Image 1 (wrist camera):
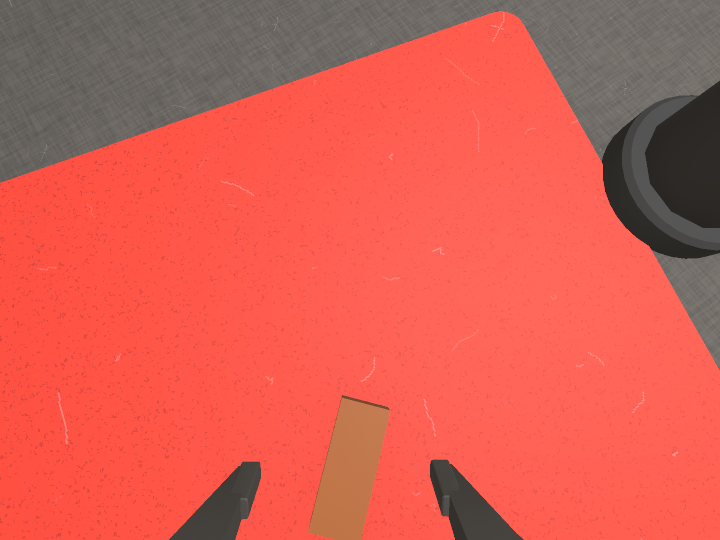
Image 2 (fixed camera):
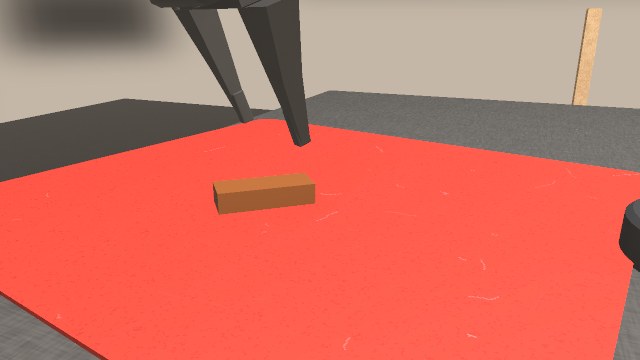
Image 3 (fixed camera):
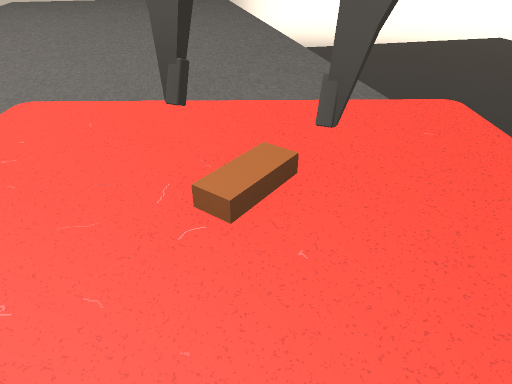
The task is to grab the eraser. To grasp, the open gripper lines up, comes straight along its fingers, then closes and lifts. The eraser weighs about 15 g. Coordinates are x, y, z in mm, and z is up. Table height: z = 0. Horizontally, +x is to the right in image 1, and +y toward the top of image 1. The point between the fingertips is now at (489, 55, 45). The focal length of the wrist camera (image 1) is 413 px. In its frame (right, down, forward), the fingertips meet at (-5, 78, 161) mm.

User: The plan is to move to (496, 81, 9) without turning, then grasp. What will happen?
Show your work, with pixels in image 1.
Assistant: Open fingertips: (293, 392) and (428, 392)
Their height above the table: 9 mm
Way in: clear.
The fingers overlap it by 5 mm from their tips.
They only catch its edge, so the first finger pushes it aside.
Answer: A finger catches its edge, and pushes it aside.

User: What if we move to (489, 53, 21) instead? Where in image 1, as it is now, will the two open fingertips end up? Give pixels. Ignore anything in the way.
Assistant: (272, 460) and (420, 458)

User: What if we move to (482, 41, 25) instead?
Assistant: (252, 493) and (405, 492)

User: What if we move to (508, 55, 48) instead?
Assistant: (310, 472) and (481, 470)
